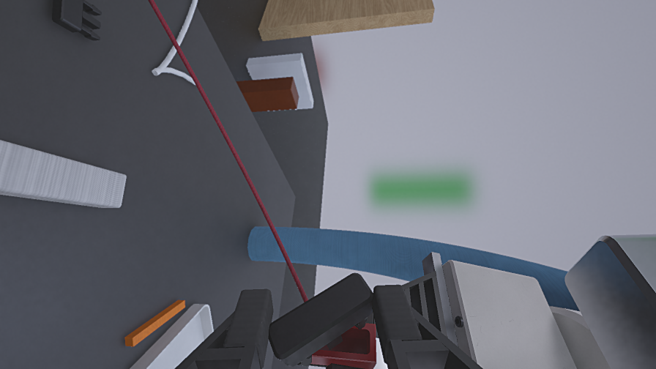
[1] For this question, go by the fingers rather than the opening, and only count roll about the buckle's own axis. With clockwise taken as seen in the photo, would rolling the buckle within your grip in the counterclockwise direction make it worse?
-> Yes
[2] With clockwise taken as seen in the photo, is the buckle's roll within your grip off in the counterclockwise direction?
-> Yes
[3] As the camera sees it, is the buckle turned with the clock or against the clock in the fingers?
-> against
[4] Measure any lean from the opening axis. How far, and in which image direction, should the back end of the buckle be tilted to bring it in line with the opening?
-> 5° to the right
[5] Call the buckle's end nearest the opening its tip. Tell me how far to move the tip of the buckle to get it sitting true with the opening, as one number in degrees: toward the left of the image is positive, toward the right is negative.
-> 5°
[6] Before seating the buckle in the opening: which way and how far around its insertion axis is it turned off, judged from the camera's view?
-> counterclockwise 35°
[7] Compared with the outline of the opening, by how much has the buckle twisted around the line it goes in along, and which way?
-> Anticlockwise, 35°.
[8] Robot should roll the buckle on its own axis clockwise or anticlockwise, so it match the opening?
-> clockwise
